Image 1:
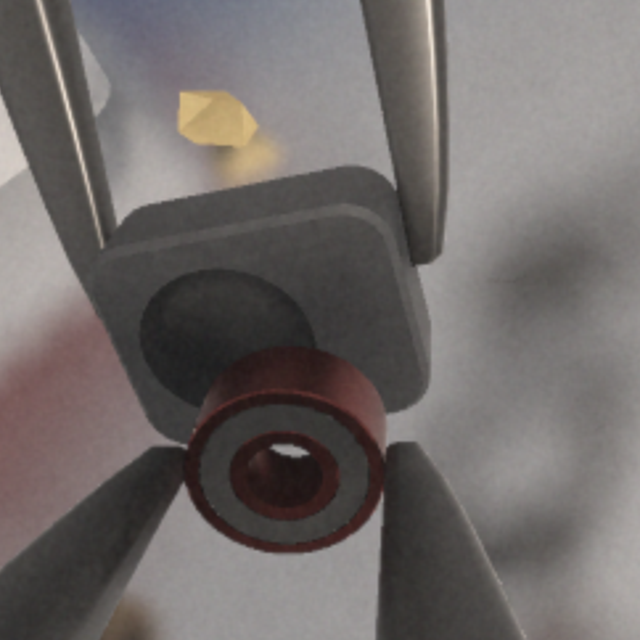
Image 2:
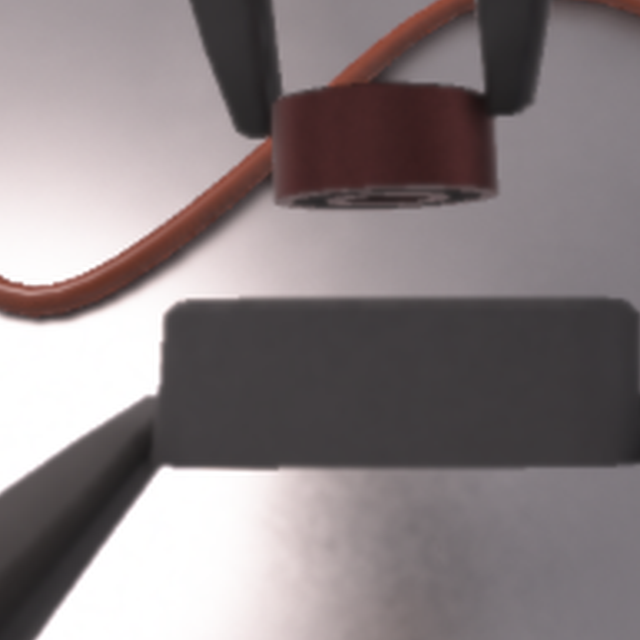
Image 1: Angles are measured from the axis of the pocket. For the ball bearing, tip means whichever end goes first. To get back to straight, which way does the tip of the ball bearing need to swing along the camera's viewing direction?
Toward the camera
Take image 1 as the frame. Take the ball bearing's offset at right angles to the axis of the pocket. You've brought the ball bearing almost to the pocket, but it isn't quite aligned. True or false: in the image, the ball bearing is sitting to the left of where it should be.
False
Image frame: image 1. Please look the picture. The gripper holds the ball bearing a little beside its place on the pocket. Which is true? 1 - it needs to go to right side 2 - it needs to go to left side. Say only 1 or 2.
2
